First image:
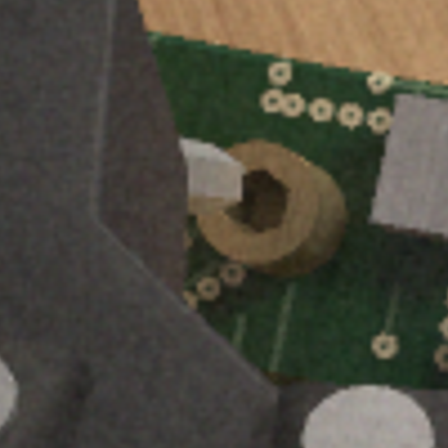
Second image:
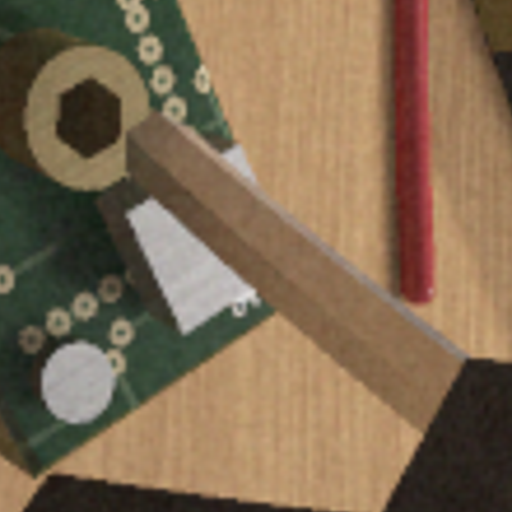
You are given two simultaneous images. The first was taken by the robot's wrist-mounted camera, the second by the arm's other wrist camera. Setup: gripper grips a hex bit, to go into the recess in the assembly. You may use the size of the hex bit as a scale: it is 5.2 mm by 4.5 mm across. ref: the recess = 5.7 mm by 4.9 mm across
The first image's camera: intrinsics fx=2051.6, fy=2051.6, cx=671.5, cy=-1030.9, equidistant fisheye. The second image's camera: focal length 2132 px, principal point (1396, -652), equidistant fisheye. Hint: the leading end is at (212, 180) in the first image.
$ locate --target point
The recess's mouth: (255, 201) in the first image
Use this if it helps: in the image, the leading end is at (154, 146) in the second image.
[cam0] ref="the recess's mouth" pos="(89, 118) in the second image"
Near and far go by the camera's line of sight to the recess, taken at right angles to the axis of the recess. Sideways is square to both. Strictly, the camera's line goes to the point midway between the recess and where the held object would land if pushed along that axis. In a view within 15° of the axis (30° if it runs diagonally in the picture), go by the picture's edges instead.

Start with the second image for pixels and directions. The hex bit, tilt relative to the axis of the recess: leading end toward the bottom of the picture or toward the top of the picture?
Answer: Up

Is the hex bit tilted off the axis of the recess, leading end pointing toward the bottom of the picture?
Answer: No

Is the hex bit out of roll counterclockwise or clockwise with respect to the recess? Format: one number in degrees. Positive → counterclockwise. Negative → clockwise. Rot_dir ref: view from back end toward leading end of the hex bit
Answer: 8
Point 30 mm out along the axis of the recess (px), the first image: (97, 114)
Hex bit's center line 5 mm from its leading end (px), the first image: (196, 177)
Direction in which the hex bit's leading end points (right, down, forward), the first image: [0.01, 0.58, 0.82]
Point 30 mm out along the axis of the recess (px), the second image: (334, 215)
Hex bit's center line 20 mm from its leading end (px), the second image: (310, 283)
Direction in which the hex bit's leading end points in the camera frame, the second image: [-0.84, -0.11, 0.53]
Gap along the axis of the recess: 9.3 mm
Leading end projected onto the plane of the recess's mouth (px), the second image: (87, 118)
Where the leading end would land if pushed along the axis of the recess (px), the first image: (255, 203)

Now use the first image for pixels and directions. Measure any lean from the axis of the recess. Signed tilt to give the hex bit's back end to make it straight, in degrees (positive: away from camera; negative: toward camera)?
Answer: +11°
